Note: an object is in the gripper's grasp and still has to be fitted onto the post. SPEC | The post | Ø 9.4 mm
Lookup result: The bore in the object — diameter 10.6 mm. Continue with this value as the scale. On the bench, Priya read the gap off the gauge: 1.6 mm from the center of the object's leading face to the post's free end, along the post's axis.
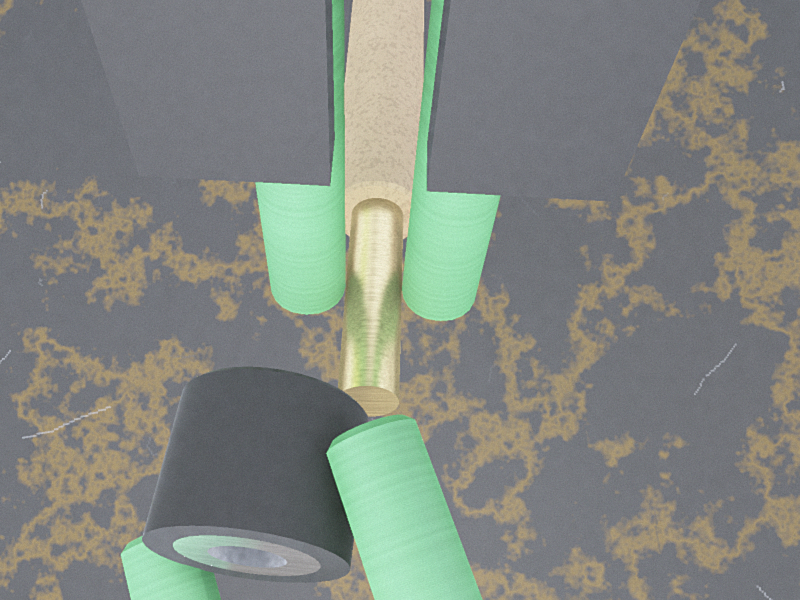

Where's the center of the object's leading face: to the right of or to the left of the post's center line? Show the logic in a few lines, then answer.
Leading end at (277, 407), post at (367, 401)
Gap along the axis ≈ 1.6 mm
Pushed straight on, it lands at (278, 398)
Its miss has a component of 89.4 px left
Scale that way ≈ 6.68 px/mm
Offset = 89.4 / 6.68 = 13.4 mm
Answer: Left

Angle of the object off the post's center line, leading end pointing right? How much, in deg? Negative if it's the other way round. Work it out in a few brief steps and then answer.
Leading end at (277, 407)
20 mm back along its center line: (250, 543)
If it were straight, that would be at (259, 540)
The difference has a component of 10.4 px left
At about 7.53 px/mm, that's 10.4 / 7.53 = 1.4 mm
Its rear end leans asin(1.4 / 20) = 4° that way, so its leading end points right
Answer: 4

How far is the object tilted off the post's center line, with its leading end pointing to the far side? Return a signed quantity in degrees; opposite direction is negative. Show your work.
If it were straight, the object would be seen about 62° from end-on
It's seen about 67° from end-on
Its rear end leans 67 - 62 = 5° to the far side, so its leading end points to the near side
Answer: -5
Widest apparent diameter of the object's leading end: 188 px
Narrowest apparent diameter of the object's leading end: 74 px
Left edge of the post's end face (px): (336, 399)
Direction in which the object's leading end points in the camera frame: [0.10, -0.84, 0.53]
